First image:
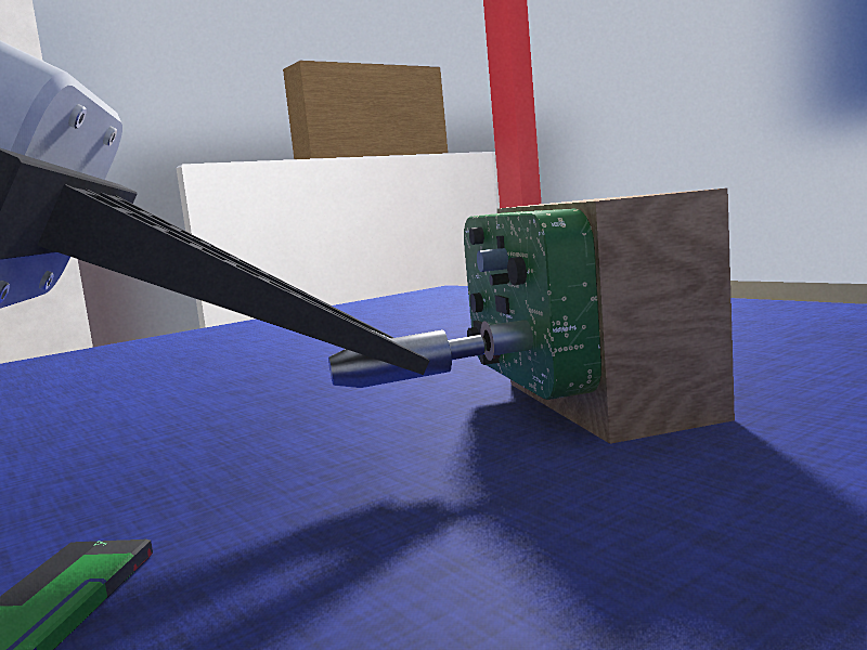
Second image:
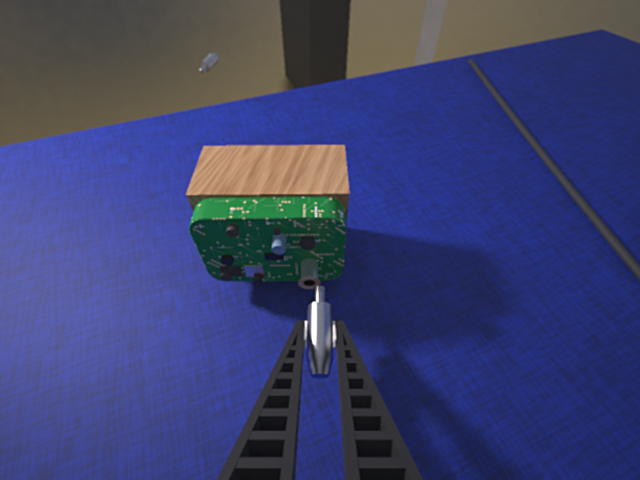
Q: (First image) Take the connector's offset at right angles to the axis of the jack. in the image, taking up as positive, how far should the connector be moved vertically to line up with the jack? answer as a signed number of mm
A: +0.8 mm

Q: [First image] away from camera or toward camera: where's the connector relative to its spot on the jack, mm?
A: toward camera, 5.2 mm

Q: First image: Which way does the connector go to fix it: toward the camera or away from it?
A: Away from the camera, 5.2 mm.

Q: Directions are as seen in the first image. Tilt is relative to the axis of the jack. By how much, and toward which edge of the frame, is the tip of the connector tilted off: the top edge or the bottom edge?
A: 2° toward the top edge

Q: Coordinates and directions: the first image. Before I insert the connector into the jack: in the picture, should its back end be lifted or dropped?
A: Lifted
